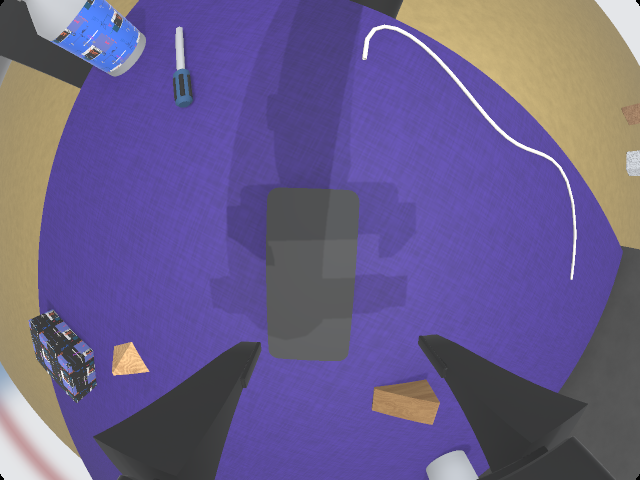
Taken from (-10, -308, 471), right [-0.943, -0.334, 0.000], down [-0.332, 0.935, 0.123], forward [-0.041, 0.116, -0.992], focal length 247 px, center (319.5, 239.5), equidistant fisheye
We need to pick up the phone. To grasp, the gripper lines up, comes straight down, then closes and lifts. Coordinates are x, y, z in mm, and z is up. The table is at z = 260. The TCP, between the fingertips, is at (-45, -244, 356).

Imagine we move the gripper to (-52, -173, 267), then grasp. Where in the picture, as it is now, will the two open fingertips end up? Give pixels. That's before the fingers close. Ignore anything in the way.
(270, 357) and (359, 357)

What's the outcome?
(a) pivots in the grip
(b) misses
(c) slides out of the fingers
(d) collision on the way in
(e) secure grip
c
